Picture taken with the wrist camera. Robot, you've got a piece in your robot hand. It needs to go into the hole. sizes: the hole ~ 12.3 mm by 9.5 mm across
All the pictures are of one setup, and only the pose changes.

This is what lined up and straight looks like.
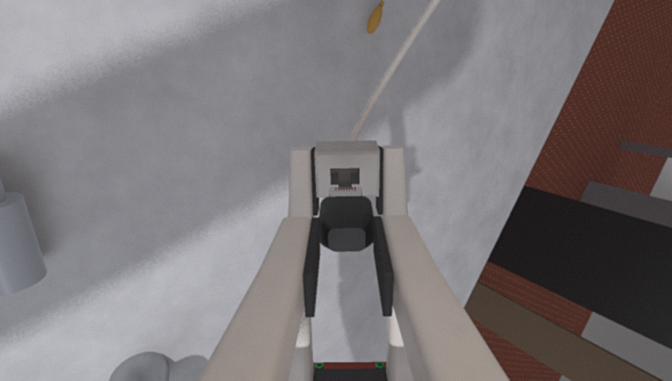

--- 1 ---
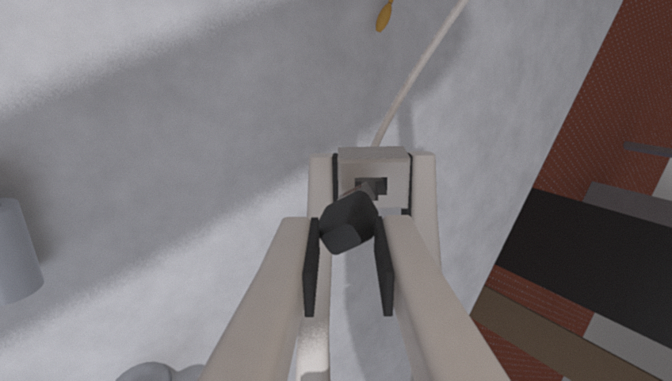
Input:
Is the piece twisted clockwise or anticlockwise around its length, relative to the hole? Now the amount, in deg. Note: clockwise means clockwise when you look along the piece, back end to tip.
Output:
31° anticlockwise
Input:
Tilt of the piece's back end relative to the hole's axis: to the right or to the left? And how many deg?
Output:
10° left
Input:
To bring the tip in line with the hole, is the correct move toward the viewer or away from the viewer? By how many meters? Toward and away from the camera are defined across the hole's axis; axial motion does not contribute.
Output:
0.0011 m toward
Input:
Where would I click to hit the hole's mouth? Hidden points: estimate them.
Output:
(371, 186)

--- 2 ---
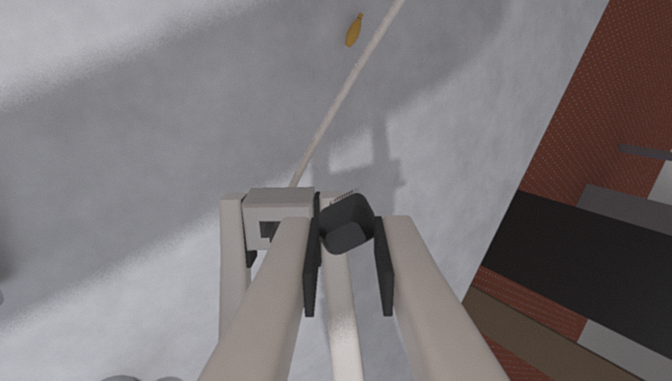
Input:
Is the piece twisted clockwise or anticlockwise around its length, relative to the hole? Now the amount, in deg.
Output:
28° anticlockwise
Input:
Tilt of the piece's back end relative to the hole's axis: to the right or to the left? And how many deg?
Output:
3° left
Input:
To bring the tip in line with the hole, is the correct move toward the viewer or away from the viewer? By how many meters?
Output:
0.0167 m away
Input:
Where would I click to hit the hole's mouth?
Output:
(275, 229)

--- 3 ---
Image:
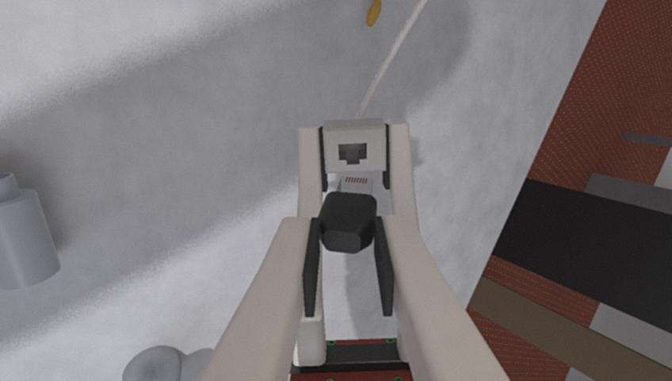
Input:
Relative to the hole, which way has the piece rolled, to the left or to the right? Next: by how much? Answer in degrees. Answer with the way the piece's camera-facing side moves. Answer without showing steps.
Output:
3° right
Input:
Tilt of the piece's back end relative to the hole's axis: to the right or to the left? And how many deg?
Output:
11° left
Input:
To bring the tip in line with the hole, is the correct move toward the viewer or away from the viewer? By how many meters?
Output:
0.0037 m toward
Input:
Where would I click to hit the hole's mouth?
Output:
(352, 151)

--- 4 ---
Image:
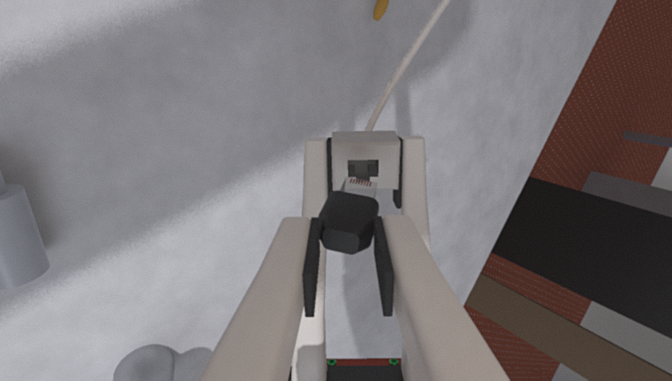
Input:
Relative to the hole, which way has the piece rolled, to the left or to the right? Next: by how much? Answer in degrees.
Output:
7° right
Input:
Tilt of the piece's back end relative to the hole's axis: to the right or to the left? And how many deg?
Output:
13° left
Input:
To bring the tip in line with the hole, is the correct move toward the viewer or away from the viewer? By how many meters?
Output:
0.0015 m toward
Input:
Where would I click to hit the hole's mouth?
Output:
(363, 168)

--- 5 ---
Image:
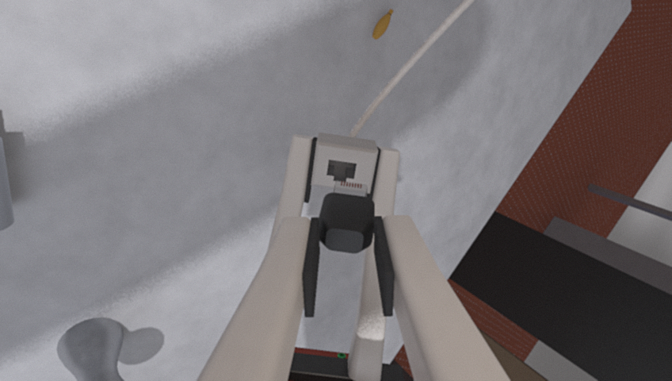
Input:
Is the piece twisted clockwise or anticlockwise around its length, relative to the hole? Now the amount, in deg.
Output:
2° anticlockwise
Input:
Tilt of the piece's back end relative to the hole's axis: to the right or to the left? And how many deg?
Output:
5° left
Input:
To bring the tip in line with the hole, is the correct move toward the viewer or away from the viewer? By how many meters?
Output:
0.0015 m away
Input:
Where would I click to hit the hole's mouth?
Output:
(341, 169)

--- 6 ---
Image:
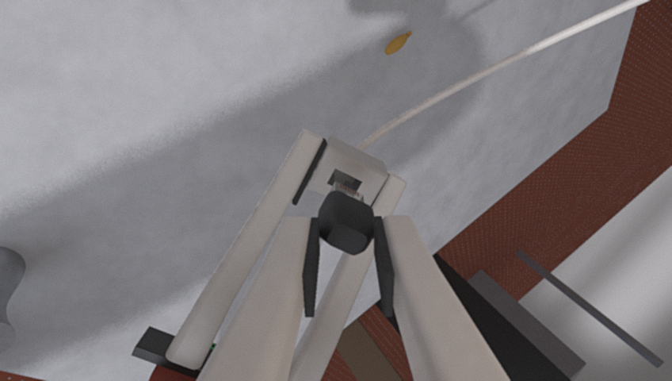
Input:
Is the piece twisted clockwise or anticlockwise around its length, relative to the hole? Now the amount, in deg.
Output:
0°
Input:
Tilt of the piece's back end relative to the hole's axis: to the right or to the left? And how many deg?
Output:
0°
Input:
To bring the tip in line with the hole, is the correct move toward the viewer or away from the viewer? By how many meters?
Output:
0.0002 m toward
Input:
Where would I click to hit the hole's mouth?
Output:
(344, 182)

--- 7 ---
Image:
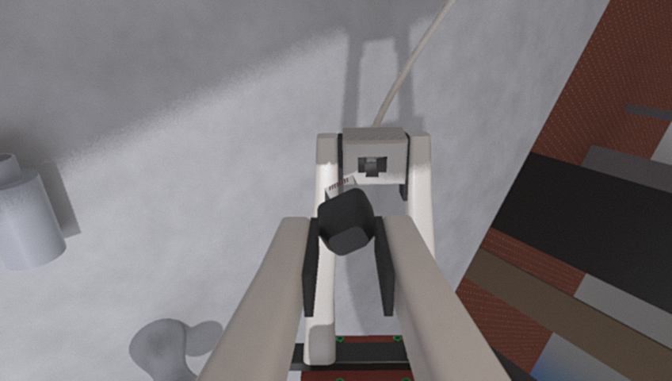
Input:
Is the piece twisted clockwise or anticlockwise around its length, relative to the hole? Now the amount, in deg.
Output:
26° anticlockwise
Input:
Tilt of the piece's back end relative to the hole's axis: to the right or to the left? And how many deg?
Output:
3° right
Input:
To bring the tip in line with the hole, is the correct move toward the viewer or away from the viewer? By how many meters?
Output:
0.0024 m away
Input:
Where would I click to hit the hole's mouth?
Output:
(372, 164)
